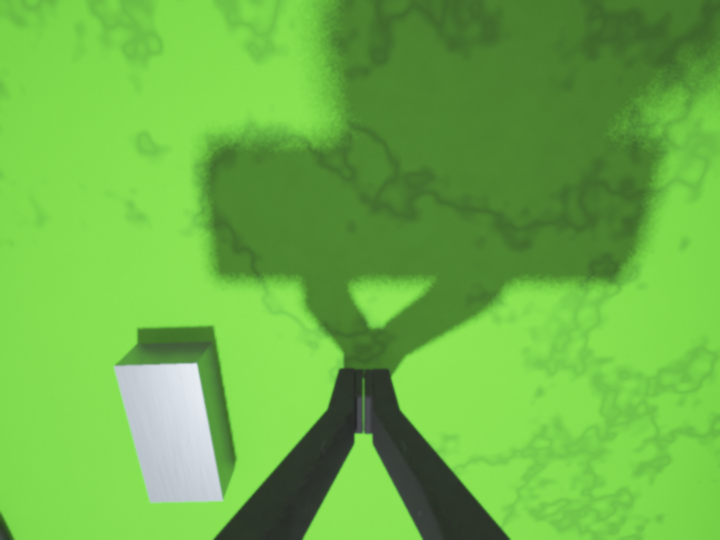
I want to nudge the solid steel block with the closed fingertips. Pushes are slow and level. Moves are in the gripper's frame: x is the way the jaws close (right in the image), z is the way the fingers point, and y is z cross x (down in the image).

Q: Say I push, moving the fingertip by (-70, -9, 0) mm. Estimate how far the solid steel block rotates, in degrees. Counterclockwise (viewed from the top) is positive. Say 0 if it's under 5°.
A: 43
